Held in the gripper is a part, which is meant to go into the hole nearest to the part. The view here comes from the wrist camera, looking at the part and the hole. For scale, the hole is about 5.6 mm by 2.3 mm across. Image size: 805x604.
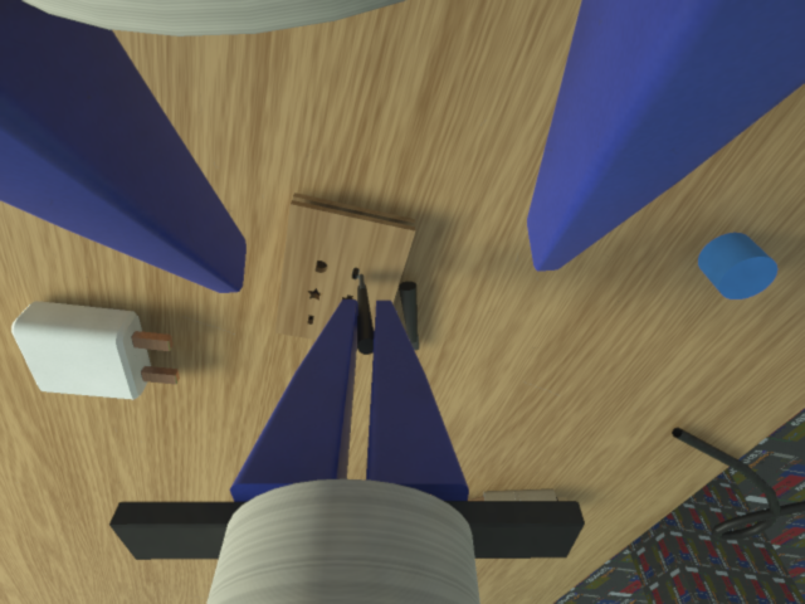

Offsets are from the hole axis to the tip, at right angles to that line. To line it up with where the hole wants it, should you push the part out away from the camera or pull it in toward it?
Pull in
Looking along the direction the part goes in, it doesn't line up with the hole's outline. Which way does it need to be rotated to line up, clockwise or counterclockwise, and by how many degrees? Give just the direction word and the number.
clockwise 13
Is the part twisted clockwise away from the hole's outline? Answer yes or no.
No
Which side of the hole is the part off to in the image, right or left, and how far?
Right, 2 mm
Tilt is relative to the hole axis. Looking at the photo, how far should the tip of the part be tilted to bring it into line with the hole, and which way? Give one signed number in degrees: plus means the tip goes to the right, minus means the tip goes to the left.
6°
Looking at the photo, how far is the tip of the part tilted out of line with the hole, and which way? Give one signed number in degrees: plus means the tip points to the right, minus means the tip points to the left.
-6°
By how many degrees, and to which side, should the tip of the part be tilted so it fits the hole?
6° to the right
